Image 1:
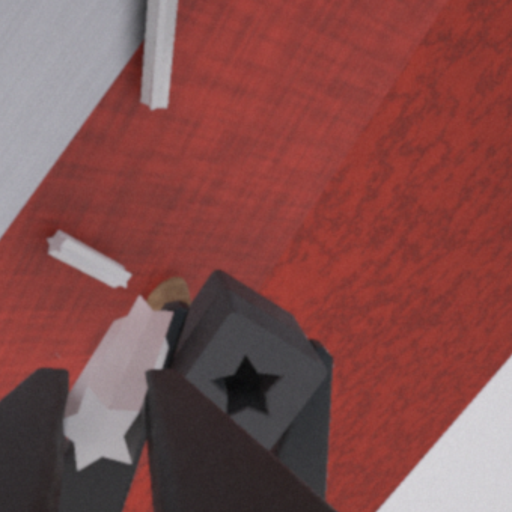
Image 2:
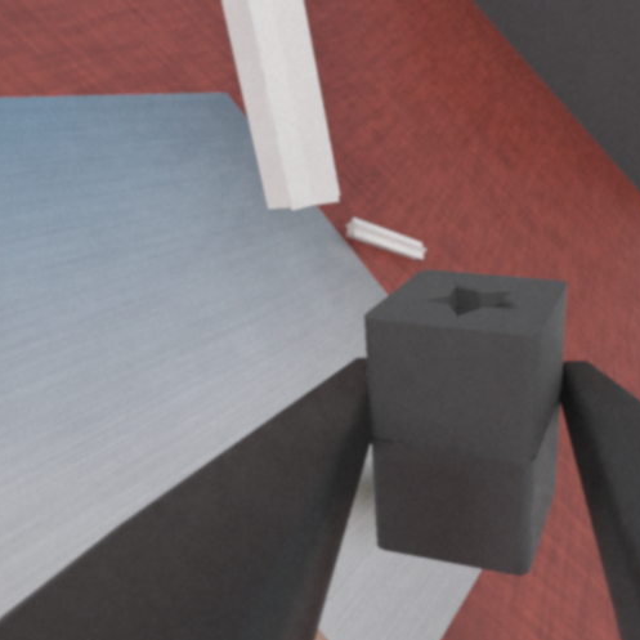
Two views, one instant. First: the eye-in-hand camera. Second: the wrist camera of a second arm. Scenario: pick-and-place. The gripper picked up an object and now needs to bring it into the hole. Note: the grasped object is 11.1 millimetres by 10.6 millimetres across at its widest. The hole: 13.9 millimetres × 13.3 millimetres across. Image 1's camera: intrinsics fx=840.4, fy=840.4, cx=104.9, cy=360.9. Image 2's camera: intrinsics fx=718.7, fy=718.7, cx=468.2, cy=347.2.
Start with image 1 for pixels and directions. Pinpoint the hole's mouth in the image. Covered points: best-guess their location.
(246, 388)
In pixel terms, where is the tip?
(145, 325)
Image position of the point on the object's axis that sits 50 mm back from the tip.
(104, 415)
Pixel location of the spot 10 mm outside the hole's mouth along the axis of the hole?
(253, 408)
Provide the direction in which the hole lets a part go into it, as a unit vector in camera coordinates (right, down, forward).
[0.03, -0.34, 0.94]
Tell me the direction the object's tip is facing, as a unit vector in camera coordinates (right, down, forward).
[0.15, -0.27, 0.95]
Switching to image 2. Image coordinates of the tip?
(307, 202)
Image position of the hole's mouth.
(472, 298)
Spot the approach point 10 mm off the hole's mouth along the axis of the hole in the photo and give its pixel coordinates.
(472, 228)
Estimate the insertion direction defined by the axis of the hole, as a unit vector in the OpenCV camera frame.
[0.00, 0.93, 0.38]
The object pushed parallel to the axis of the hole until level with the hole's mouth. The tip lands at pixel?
(313, 276)
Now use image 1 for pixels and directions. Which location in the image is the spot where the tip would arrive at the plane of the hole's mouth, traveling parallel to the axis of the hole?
(144, 308)
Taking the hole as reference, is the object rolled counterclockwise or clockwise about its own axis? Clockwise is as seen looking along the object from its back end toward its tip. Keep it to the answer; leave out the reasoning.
counterclockwise
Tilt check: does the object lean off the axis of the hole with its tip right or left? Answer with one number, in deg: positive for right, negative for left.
5.6
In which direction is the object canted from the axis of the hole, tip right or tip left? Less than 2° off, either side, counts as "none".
right
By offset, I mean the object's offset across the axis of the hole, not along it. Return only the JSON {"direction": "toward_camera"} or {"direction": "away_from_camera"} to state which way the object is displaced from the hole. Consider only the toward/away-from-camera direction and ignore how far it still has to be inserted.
{"direction": "toward_camera"}
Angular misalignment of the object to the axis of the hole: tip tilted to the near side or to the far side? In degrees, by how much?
far side, 5.3°
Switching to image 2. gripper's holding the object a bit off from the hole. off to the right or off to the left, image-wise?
to the left
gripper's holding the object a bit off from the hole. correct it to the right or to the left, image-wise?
to the right
